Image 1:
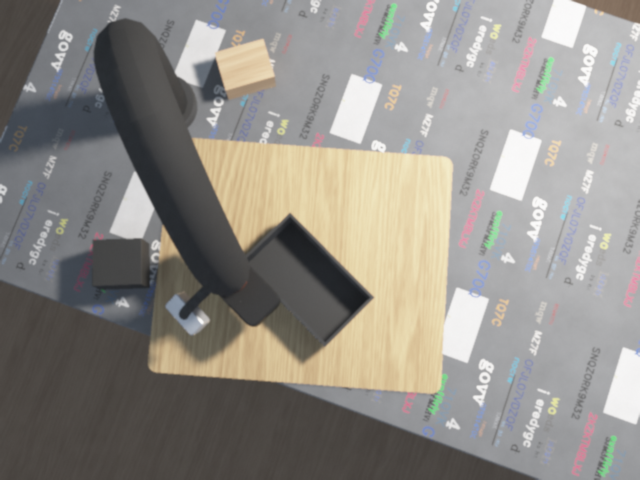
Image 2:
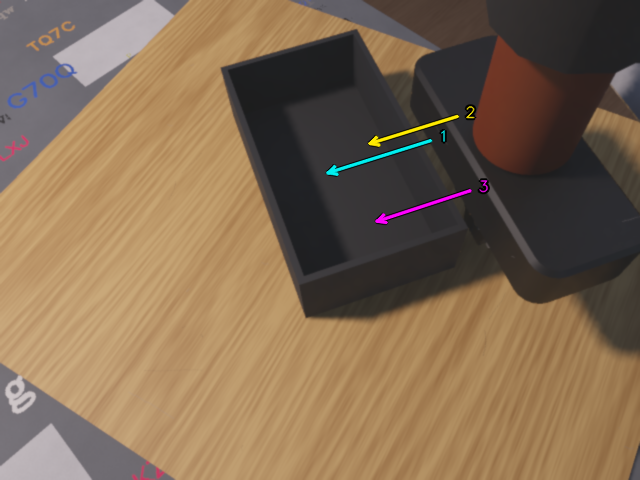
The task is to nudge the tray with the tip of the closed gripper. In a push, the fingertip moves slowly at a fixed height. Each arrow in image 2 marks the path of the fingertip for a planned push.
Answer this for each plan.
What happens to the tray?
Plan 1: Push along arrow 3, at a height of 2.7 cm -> It slides, and turns clockwise by about 25° (seen from above).
